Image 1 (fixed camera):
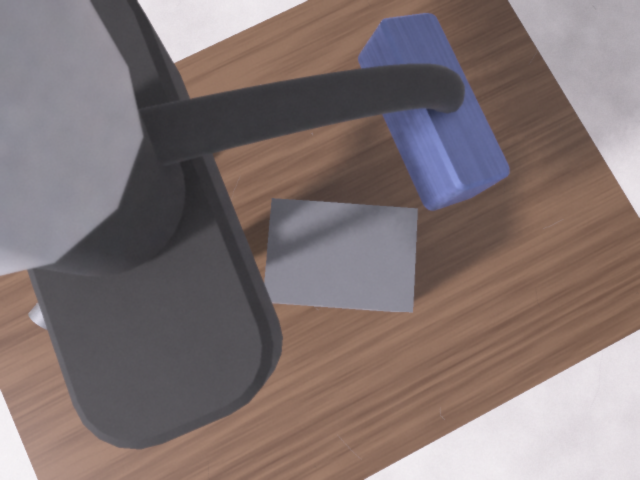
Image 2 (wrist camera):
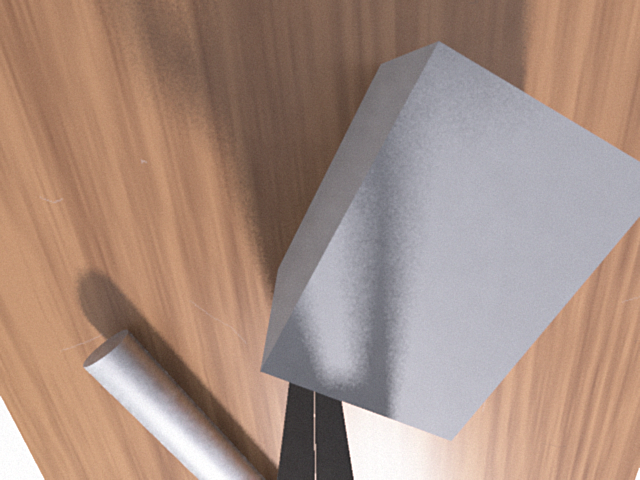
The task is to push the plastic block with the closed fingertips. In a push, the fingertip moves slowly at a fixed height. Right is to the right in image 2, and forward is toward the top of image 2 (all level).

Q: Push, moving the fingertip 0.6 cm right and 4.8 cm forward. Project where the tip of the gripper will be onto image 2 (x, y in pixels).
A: [331, 271]

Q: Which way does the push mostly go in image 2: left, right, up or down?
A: up

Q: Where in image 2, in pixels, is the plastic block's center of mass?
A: [413, 238]

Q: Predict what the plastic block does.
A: It slides, and turns clockwise by about 5° (seen from above).

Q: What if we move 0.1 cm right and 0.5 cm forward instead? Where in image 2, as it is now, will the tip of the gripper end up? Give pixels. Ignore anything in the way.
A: [316, 372]
